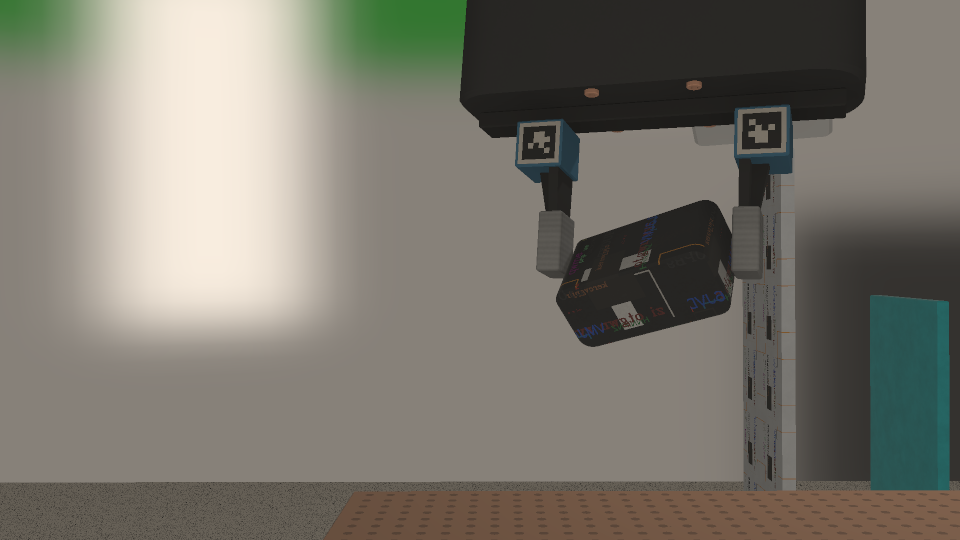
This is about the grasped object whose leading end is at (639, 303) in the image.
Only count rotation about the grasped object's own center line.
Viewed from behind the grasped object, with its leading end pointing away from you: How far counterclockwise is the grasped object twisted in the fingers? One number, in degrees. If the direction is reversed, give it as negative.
-19
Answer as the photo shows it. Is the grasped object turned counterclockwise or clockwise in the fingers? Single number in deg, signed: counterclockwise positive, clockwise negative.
19
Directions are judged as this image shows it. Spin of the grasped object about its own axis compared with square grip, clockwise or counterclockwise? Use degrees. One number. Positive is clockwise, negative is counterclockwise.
-19
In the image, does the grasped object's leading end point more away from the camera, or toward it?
toward
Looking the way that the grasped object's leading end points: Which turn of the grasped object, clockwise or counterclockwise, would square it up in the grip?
counterclockwise
